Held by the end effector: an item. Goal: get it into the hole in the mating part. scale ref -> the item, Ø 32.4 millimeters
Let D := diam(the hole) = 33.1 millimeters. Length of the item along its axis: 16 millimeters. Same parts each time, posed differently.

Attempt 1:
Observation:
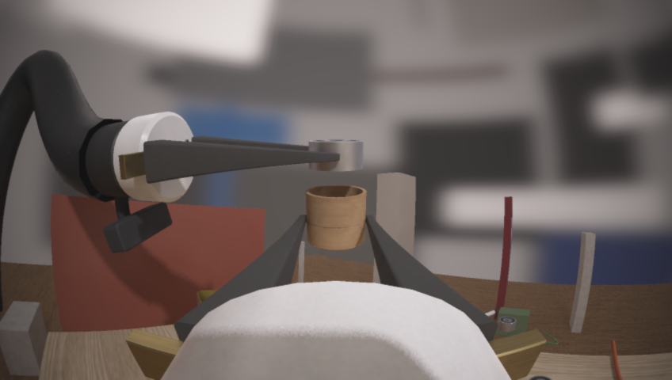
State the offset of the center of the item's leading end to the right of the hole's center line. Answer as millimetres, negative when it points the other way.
0.0
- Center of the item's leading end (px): (335, 167)
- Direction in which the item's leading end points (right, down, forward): [0.00, 0.98, 0.21]

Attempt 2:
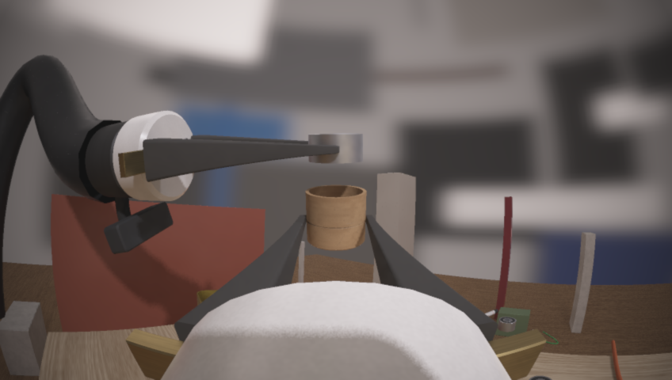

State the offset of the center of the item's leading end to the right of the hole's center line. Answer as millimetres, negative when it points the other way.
-0.1
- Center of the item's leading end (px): (335, 160)
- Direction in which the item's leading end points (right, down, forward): [0.01, 0.98, 0.19]

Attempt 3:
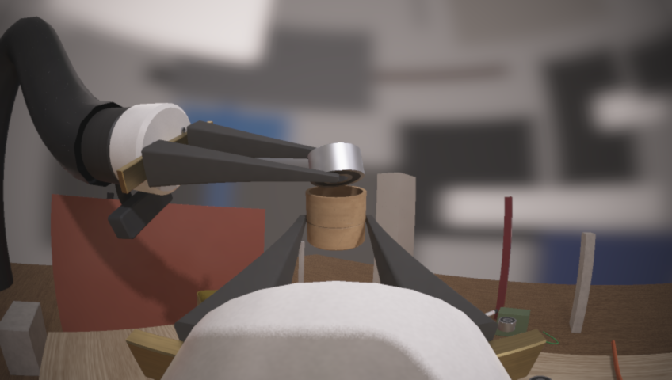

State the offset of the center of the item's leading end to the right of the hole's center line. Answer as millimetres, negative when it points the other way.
0.9
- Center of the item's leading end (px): (337, 179)
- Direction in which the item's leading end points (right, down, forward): [0.12, 0.96, -0.26]

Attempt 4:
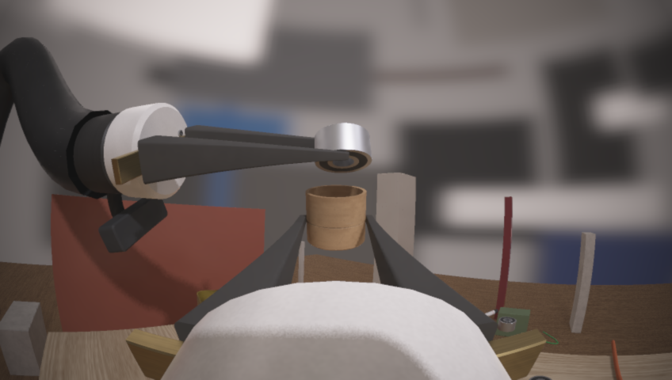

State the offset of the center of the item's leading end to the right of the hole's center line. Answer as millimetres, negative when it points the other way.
4.3
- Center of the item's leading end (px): (343, 162)
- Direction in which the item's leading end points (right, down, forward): [0.04, 0.95, -0.32]

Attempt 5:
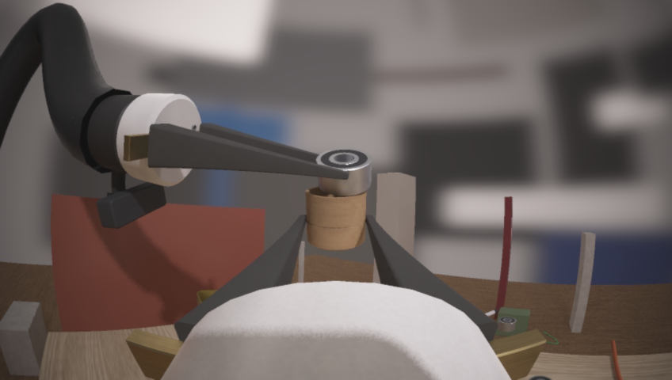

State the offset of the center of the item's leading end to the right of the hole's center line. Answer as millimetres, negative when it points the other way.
5.1
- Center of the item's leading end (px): (344, 182)
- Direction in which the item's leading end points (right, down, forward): [0.03, 0.87, 0.50]

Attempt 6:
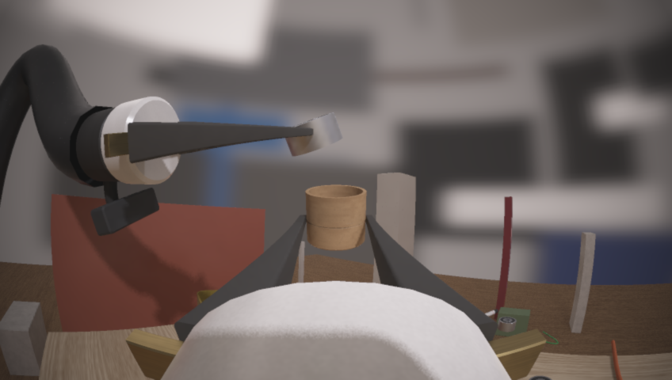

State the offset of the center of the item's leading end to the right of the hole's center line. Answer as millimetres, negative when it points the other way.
-11.2
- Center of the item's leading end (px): (317, 146)
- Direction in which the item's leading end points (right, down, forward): [0.33, 0.90, 0.28]

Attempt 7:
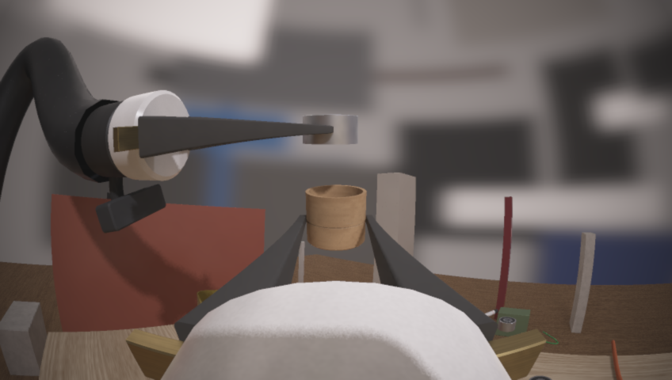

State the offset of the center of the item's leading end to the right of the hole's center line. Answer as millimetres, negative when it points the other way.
-3.3
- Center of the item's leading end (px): (330, 143)
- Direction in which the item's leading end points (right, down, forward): [0.00, 0.98, 0.21]

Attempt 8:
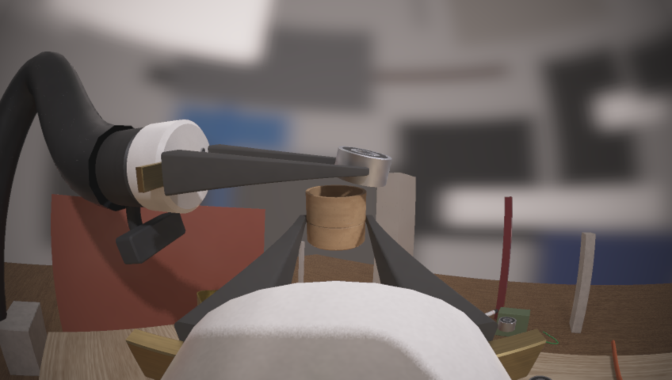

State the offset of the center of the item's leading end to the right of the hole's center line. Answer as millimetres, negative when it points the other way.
14.2
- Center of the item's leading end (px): (359, 178)
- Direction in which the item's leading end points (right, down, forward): [-0.19, 0.94, 0.27]
